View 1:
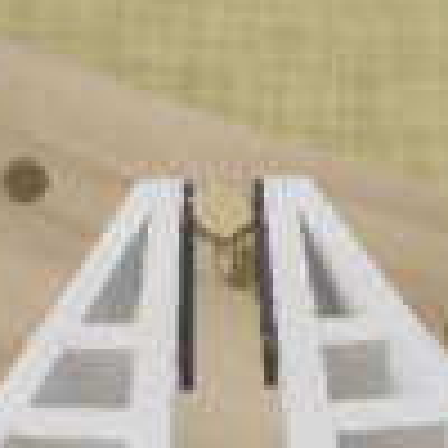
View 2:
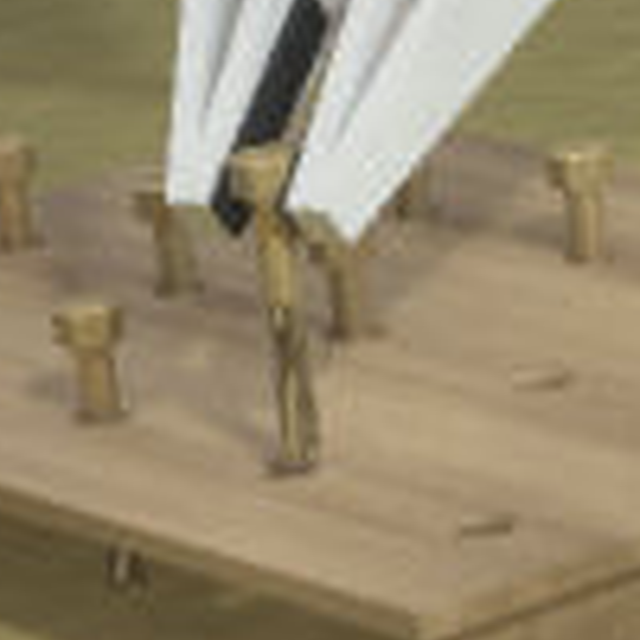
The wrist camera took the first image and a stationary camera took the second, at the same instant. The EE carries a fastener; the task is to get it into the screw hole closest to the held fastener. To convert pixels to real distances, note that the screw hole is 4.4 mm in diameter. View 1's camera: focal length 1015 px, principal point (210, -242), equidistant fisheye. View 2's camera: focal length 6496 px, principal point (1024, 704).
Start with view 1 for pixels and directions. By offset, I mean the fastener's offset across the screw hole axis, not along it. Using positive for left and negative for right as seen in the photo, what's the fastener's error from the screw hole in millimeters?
+1.8 mm
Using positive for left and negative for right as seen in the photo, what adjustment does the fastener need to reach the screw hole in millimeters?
-1.8 mm
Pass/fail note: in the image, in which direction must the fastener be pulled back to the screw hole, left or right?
Right
